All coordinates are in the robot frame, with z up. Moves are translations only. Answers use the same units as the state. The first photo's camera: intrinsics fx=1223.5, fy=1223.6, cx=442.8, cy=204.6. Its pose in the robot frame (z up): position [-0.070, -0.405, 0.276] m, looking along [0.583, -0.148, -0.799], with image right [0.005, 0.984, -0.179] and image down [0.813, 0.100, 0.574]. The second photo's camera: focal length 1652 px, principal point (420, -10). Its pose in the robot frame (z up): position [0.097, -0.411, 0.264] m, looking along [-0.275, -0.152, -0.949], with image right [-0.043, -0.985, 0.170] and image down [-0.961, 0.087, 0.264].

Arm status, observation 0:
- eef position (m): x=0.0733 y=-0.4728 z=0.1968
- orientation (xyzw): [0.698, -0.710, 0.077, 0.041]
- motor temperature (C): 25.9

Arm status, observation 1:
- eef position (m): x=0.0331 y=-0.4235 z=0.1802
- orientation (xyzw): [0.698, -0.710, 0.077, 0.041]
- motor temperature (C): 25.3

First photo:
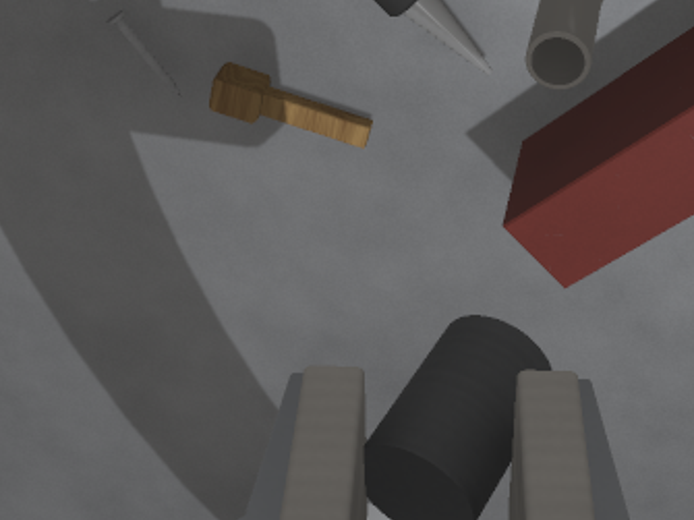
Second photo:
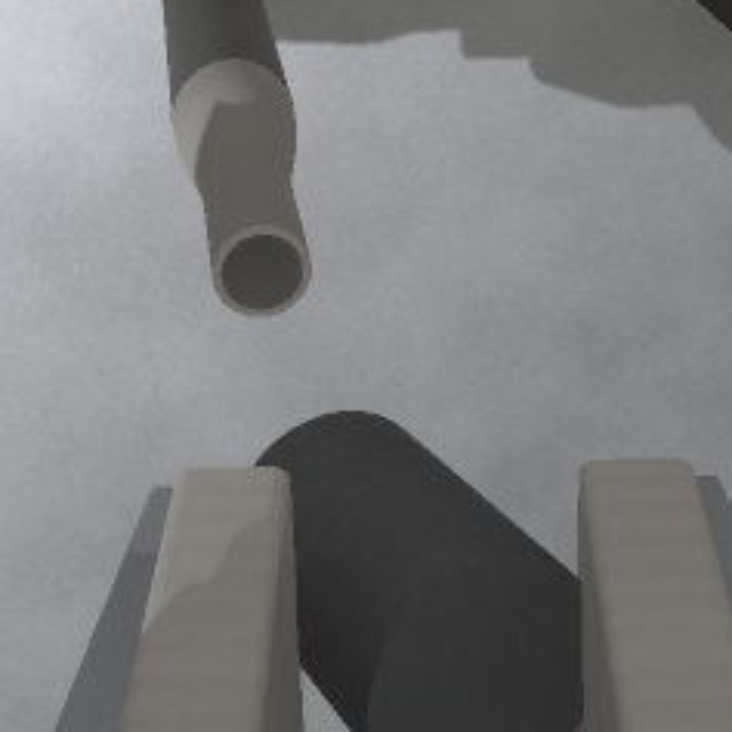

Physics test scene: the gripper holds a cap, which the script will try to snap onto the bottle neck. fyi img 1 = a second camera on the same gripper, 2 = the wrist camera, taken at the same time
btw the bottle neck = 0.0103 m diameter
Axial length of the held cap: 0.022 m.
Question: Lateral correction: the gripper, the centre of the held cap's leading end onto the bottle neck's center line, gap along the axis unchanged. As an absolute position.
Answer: x=0.0237 y=-0.4229 z=0.1802

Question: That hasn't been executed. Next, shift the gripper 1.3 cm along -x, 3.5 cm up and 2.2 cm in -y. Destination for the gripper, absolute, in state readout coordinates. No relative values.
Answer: x=0.0201 y=-0.4455 z=0.2152

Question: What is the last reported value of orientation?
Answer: [0.698, -0.710, 0.077, 0.041]
